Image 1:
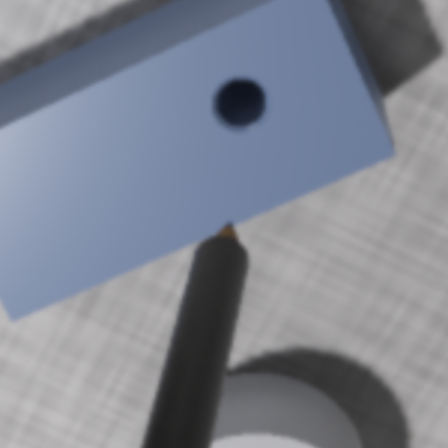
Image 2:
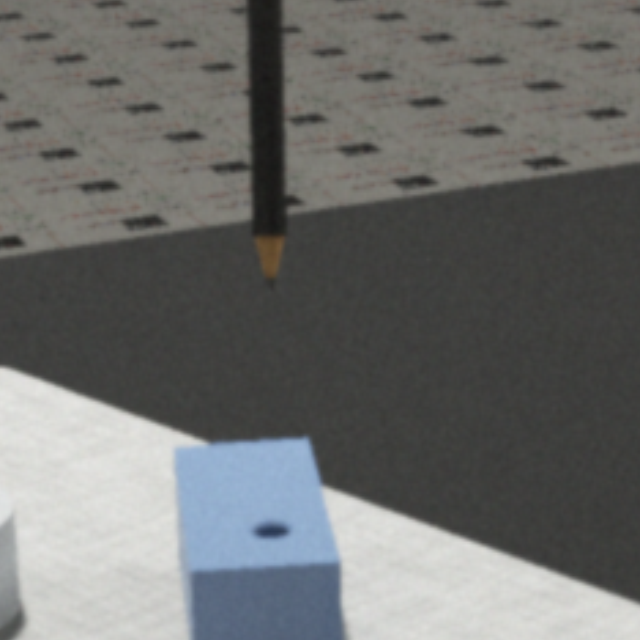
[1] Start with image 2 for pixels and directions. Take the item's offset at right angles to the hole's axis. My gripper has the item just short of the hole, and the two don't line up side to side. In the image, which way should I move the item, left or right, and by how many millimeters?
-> Left, 1.4 mm
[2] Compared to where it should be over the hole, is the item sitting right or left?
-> right
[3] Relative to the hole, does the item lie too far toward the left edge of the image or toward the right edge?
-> It lies too far toward the right edge.
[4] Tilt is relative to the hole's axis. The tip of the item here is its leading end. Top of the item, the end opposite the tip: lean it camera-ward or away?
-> Camera-ward
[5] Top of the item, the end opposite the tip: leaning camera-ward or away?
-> Away
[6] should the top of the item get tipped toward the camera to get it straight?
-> yes
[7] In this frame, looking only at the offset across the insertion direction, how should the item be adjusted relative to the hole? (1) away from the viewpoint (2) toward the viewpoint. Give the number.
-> 2
